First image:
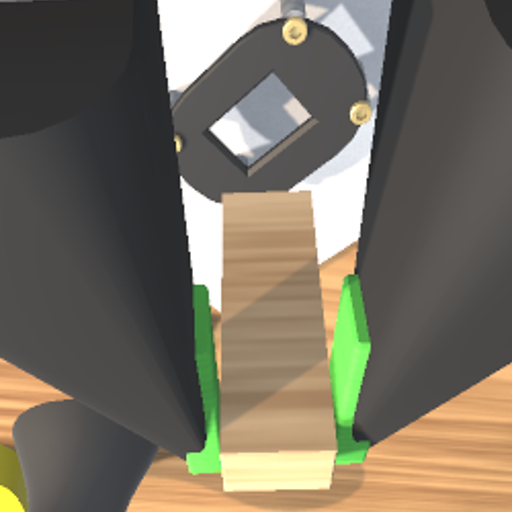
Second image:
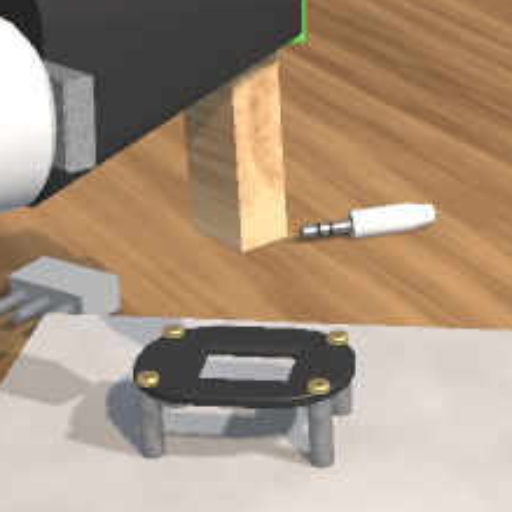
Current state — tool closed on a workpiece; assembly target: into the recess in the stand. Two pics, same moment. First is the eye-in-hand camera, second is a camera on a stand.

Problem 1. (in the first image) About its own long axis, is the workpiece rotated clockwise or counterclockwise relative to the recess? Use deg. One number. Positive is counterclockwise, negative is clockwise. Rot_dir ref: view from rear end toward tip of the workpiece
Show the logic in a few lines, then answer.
Across its tip, its midline runs from (224, 216) to (309, 214)
Matched to the recess, that would run from (235, 238) to (300, 190)
So it's rolled about 41° clockwise
Final answer: -41
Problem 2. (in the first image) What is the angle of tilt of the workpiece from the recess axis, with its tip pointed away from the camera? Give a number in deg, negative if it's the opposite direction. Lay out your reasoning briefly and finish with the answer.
If it were straight, the workpiece would be seen about 39° from end-on
It's seen about 39° from end-on
Its rear end leans 39 - 39 = 0°
Final answer: 0
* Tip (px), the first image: (266, 215)
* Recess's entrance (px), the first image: (259, 127)
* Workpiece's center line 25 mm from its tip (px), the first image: (270, 306)
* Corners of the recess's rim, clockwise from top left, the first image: (206, 133), (273, 74), (313, 120), (248, 172)
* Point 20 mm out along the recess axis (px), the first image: (262, 183)
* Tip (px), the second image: (239, 234)
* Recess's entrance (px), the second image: (246, 362)
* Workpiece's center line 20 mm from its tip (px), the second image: (233, 143)
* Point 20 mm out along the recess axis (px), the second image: (240, 276)
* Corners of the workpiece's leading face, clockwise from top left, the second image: (192, 230), (236, 214), (287, 237), (242, 253)
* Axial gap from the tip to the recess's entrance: 29.1 mm
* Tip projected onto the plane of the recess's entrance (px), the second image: (247, 360)
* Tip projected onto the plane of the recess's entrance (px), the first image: (262, 130)
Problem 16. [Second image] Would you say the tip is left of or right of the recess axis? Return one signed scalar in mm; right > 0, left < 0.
0.2
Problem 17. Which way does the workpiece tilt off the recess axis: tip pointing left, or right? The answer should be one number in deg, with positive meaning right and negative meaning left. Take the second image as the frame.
0
